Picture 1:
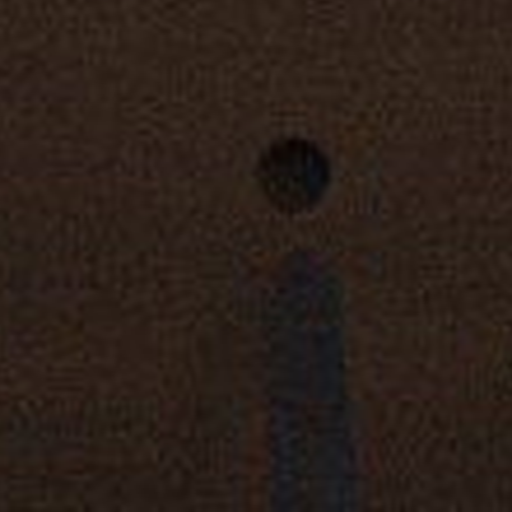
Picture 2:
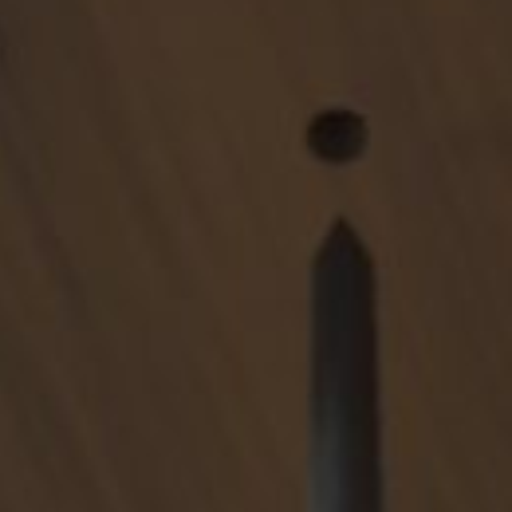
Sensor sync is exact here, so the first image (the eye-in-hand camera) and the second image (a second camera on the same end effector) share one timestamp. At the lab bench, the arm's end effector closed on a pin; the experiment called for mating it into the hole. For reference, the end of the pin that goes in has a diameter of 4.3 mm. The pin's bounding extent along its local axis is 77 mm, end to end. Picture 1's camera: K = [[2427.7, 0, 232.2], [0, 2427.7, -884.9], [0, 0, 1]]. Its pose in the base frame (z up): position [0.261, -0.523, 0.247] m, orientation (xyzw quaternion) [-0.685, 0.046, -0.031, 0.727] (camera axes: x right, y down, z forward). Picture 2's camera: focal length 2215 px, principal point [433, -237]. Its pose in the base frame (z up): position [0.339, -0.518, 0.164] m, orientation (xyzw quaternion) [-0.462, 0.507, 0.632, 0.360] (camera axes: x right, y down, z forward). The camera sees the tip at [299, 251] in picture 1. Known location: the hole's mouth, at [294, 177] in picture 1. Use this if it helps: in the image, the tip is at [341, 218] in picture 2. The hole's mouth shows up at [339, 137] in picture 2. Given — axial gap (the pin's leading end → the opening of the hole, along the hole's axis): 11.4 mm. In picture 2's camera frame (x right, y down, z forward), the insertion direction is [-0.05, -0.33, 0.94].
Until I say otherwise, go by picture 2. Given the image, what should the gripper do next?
It's lined up and straight, so push it straight in.
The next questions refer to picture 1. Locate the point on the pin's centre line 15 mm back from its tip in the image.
[304, 367]
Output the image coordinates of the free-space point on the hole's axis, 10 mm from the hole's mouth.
[297, 241]
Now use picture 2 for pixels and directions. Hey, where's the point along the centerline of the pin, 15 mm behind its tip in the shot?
[343, 346]
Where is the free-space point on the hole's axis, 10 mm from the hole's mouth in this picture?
[341, 209]
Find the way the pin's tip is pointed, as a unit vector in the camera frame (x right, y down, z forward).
[-0.05, -0.33, 0.94]
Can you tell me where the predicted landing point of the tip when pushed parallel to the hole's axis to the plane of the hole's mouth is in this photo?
[339, 136]
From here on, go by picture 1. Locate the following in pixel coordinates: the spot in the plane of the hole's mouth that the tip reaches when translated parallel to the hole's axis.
[295, 177]
